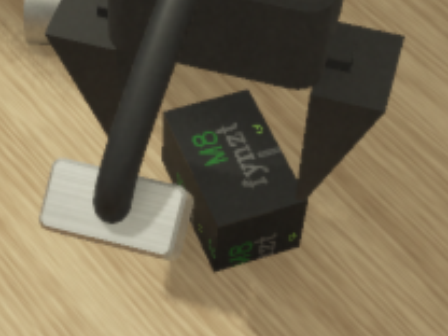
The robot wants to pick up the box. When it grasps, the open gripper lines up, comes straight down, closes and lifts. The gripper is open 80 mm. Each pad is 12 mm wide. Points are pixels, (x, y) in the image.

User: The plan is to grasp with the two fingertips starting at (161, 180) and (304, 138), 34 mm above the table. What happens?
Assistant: It's held firmly, and lifts cleanly.
